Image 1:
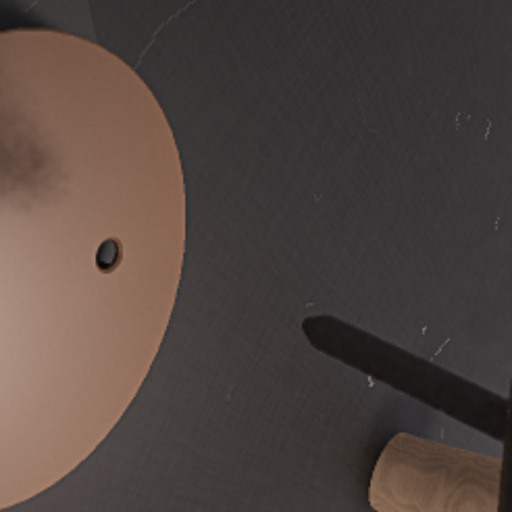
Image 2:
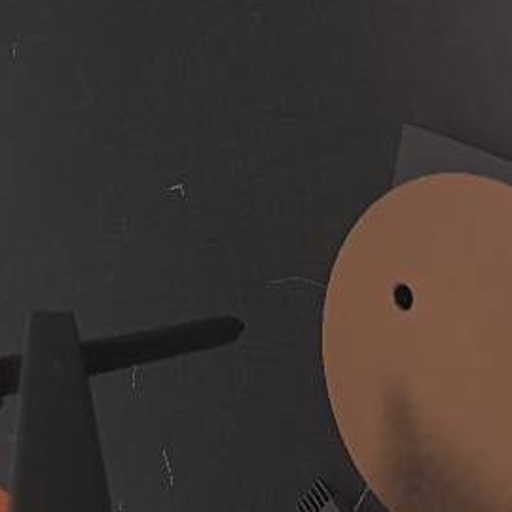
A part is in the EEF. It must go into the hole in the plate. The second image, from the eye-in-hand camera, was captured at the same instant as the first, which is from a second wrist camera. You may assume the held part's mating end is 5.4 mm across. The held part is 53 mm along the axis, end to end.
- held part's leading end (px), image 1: [305, 323]
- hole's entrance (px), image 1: [109, 255]
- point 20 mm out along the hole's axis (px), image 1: [184, 278]
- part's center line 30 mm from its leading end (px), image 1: [481, 409]
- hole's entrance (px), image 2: [401, 298]
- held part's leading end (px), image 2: [240, 326]
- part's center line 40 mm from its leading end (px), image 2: [30, 370]
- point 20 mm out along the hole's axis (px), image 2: [339, 309]
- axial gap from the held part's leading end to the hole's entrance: 45.4 mm
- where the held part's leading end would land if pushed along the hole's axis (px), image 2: [404, 296]
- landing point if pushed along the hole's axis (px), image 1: [108, 260]
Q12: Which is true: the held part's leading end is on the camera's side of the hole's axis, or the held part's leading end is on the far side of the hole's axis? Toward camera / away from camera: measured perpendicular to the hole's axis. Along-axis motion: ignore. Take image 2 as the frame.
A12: camera's side
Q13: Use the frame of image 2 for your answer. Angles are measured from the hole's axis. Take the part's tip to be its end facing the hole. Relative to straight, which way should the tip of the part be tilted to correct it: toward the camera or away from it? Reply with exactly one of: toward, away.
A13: toward
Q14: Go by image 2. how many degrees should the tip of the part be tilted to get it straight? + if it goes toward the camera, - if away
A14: +6°
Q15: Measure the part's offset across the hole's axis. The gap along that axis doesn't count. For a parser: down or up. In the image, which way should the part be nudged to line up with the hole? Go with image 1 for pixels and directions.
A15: up
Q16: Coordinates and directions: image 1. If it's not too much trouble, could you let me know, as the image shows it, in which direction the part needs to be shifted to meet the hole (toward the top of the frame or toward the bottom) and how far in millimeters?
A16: Toward the top of the frame, 0.9 mm
